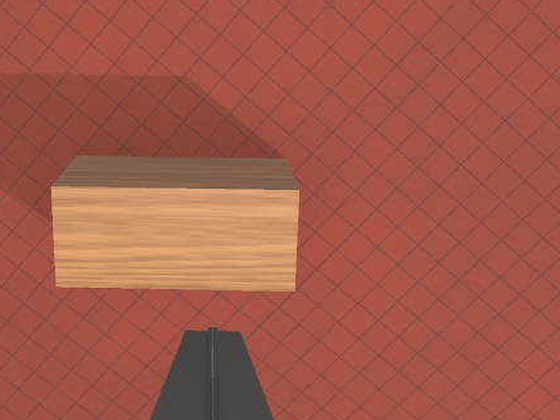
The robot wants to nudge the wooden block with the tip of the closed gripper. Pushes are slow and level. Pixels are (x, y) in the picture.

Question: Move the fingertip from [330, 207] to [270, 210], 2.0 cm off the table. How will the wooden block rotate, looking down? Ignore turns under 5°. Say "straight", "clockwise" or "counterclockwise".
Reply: straight

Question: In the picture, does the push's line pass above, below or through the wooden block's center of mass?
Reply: Through it

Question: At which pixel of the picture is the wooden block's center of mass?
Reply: [178, 218]
